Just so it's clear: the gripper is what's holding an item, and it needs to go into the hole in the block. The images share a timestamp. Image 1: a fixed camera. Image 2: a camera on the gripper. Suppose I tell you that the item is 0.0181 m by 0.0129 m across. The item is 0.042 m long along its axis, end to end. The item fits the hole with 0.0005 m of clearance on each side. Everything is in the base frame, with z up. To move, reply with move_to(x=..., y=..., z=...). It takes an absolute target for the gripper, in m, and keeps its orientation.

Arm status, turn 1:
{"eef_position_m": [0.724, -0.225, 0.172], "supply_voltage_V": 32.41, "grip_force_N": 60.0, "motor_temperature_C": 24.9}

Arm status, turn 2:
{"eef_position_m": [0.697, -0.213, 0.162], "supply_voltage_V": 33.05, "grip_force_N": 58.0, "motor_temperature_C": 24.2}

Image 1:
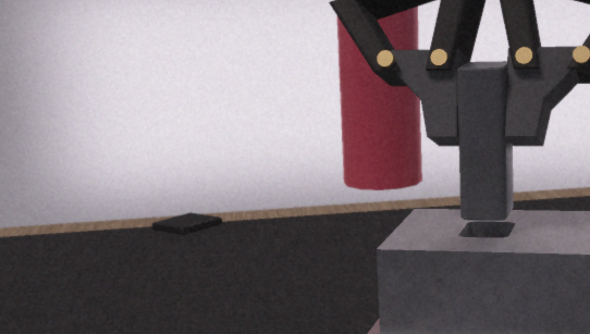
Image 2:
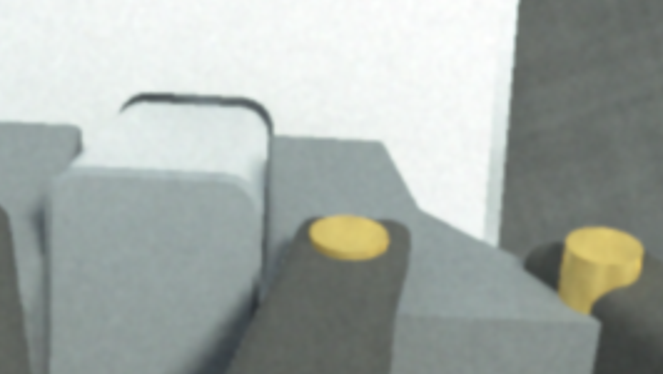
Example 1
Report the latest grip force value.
58.0 N
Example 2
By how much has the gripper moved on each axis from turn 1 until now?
[-0.027, 0.012, -0.010]
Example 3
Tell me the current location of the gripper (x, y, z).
[0.697, -0.213, 0.162]
